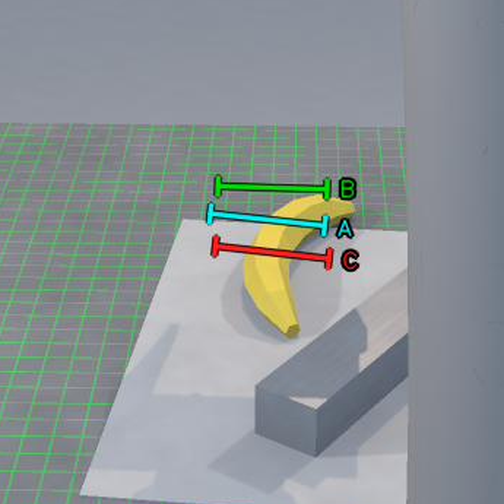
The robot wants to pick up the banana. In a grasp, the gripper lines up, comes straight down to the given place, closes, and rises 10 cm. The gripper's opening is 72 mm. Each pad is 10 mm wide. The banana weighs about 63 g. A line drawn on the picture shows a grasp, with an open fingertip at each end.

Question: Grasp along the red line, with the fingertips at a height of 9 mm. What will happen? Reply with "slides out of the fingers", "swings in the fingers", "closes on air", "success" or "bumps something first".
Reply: success
